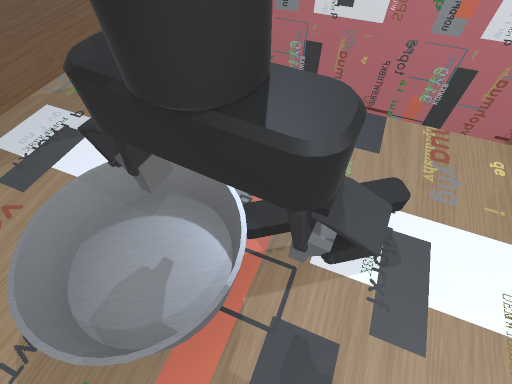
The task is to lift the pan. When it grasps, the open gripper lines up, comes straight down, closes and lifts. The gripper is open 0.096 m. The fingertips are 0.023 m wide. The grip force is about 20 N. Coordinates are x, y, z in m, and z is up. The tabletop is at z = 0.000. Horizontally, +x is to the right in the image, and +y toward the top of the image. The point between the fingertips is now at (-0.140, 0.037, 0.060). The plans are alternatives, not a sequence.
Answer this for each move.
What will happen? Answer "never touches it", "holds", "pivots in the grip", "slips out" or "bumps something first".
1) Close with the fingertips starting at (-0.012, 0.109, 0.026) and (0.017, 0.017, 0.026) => slips out
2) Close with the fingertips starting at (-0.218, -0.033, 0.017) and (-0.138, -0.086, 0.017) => bumps something first
